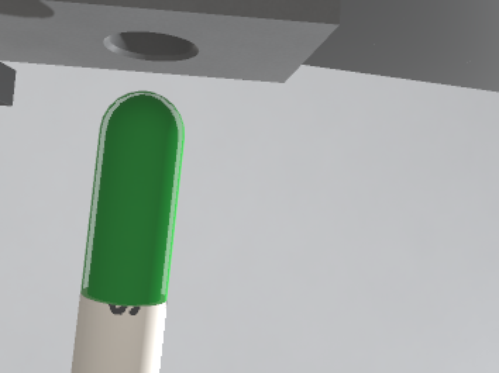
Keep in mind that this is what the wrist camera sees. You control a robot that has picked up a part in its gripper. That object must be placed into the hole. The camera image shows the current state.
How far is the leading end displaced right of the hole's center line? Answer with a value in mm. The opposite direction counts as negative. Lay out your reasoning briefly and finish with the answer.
Leading end at (147, 92), hole at (151, 47)
Gap along the axis ≈ 11.8 mm
Pushed straight in, it lands at (150, 43)
Its miss has a component of 0.9 px left
Scale that way ≈ 4.2 px/mm
Offset = 0.9 / 4.2 = 0.2 mm
So: -0.2
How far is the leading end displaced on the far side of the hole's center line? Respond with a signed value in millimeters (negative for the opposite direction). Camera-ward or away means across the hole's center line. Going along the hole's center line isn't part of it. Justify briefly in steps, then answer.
Leading end at (147, 92), hole at (151, 47)
Gap along the axis ≈ 11.8 mm
Pushed straight in, it lands at (150, 43)
Its miss has a component of 4.6 px toward the camera
Scale that way ≈ 1.26 px/mm
Offset = 4.6 / 1.26 = 3.7 mm
So: -3.7
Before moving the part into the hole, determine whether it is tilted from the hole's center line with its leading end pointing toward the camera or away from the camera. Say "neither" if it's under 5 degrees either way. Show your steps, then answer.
Leading end at (147, 92)
50 mm back along its center line: (122, 307)
If it were straight, that would be at (129, 310)
The difference has a component of 2.7 px away from the camera
At about 0.89 px/mm, that's 2.7 / 0.89 = 3.0 mm
Its tail end leans asin(3.0 / 50) = 3° that way, so its leading end points toward the camera
So: neither
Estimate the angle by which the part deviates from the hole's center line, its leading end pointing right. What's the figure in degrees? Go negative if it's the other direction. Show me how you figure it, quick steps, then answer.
Leading end at (147, 92)
50 mm back along its center line: (122, 307)
If it were straight, that would be at (129, 310)
The difference has a component of 7.5 px left
At about 4.43 px/mm, that's 7.5 / 4.43 = 1.7 mm
Its tail end leans asin(1.7 / 50) = 2° that way, so its leading end points right
So: 2
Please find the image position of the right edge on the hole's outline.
(194, 51)
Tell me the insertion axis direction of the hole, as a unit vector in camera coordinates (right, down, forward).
[0.07, -0.99, 0.09]
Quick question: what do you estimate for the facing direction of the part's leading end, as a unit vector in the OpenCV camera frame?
[0.11, -0.99, 0.04]
